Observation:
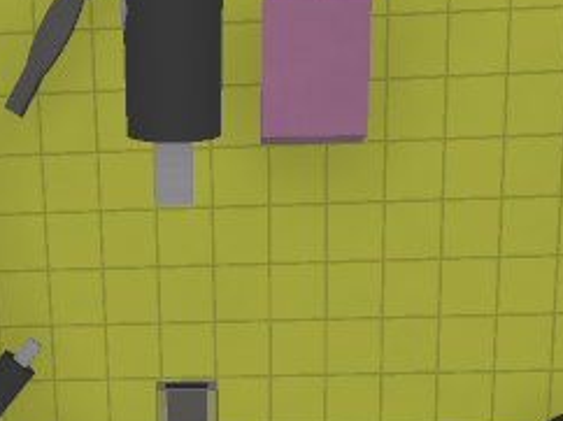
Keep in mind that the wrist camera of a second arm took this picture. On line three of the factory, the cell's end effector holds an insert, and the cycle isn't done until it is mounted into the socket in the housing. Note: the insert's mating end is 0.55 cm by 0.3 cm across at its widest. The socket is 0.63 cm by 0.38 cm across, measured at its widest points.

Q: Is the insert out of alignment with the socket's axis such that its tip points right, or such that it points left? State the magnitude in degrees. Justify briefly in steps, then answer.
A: Tip at [174, 203]
20 mm back along its center line: [173, 55]
If it were straight, that would be at [172, 55]
The difference has a component of 0.7 px right
At about 7.2 px/mm, that's 0.7 / 7.2 = 0.1 mm
Its tail end leans asin(0.1 / 20) = 0° that way
Answer: 0°

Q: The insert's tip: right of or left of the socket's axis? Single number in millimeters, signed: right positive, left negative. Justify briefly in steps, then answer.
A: Tip at [174, 203], socket at [186, 385]
Gap along the axis ≈ 27.6 mm
Pushed straight in, it lands at [176, 387]
Its miss has a component of 9.9 px left
Scale that way ≈ 6.37 px/mm
Offset = 9.9 / 6.37 = 1.6 mm
Answer: -1.6

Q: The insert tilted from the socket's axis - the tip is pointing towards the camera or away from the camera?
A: away

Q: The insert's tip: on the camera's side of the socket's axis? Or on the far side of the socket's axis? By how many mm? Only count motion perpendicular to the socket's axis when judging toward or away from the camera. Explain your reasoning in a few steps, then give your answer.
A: Tip at [174, 203], socket at [186, 385]
Gap along the axis ≈ 27.6 mm
Pushed straight in, it lands at [176, 387]
Its miss has a component of 1.3 px towards the camera
Scale that way ≈ 1.4 px/mm
Offset = 1.3 / 1.4 = 0.9 mm
Answer: 0.9 mm to the camera's side

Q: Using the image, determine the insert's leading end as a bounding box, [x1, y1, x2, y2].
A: [155, 201, 193, 206]
